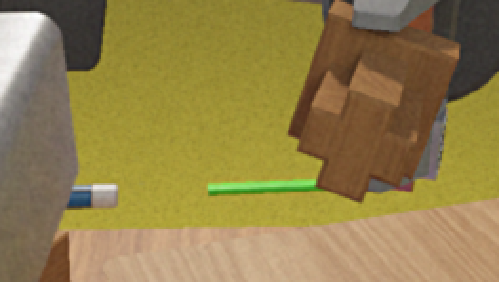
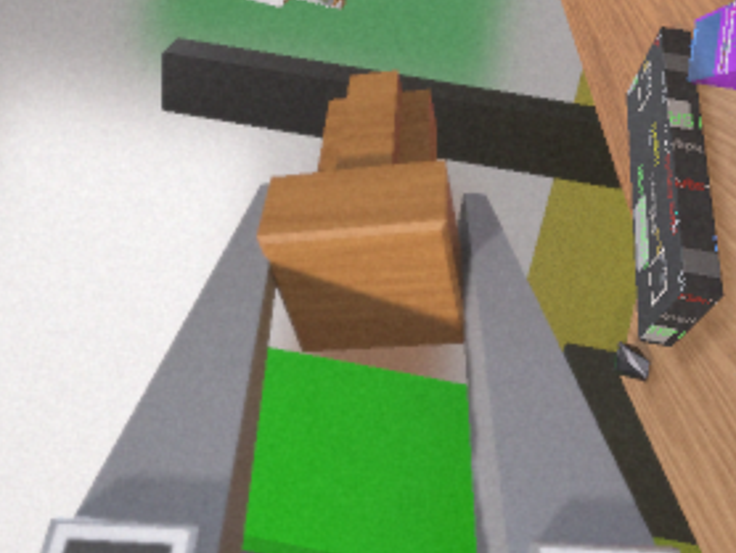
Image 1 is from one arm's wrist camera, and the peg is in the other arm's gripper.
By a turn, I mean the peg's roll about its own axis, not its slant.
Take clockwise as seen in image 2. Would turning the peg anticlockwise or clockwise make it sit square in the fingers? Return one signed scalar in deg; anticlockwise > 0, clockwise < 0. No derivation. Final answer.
-13
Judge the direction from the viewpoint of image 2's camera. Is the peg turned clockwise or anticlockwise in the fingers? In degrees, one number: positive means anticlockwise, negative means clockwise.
13
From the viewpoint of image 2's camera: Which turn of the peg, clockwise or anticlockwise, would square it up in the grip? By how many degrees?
13° clockwise
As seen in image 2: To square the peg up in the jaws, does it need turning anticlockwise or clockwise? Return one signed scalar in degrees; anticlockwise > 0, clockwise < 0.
-13
